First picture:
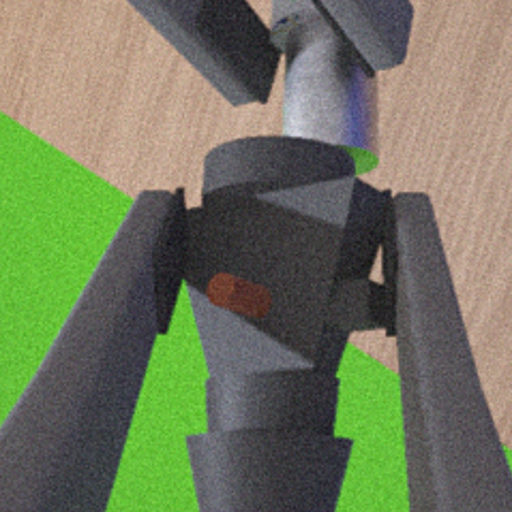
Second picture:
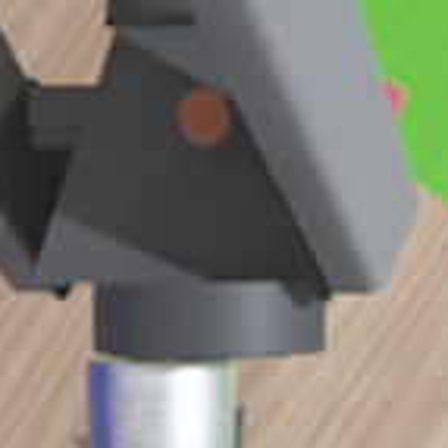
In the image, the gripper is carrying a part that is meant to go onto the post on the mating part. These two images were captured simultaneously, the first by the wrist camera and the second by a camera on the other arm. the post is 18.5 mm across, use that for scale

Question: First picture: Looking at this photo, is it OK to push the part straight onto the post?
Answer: Not yet. Shift the part 9.3 mm right and 2.4 mm away from the camera. Then slide it straight on.
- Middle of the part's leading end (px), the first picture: (280,163)
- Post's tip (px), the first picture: (330,161)
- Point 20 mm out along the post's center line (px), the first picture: (328,265)
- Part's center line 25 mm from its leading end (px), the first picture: (275,297)
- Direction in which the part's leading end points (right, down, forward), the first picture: [0.02, -0.91, 0.41]
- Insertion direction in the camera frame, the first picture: [0.02, -0.91, 0.41]
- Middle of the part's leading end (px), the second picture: (209,351)
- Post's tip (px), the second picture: (159,359)
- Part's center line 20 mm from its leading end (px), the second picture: (207,184)
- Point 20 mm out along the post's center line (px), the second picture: (157,199)
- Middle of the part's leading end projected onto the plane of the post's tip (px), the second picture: (209,362)
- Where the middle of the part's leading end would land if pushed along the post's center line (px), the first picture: (280,156)
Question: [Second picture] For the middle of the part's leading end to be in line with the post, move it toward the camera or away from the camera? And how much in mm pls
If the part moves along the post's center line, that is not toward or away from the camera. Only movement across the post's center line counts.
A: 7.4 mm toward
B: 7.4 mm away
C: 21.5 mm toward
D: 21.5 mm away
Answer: B
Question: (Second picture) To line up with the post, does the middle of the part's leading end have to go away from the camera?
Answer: Yes
